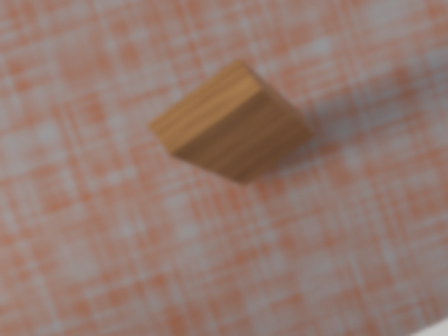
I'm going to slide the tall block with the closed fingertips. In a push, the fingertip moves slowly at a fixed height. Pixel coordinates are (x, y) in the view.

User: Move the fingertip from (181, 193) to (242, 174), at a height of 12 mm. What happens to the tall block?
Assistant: It slides, and turns counterclockwise by about 20° (seen from above).
